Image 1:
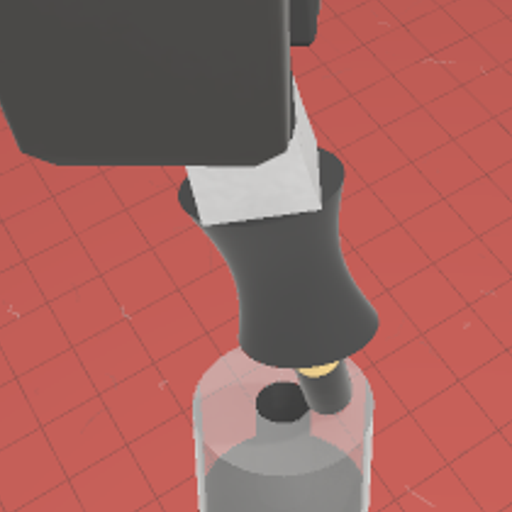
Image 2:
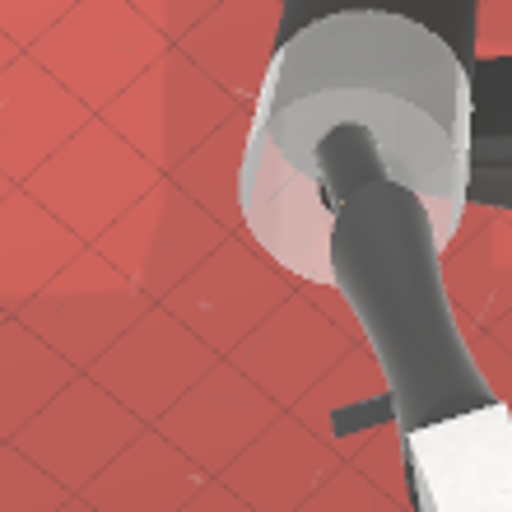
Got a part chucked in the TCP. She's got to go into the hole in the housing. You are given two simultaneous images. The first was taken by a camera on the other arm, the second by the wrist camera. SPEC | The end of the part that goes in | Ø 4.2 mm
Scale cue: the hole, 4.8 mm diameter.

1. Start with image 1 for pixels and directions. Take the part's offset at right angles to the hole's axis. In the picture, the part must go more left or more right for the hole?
More left

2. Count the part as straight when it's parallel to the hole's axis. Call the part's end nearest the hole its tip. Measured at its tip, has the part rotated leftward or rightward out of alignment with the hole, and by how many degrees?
Rightward, 10°

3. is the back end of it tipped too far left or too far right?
left

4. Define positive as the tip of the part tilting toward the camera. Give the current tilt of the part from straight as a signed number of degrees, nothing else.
-17

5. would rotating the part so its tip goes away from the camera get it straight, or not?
no

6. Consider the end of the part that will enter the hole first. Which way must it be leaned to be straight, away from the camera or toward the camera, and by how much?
Toward the camera, 17°
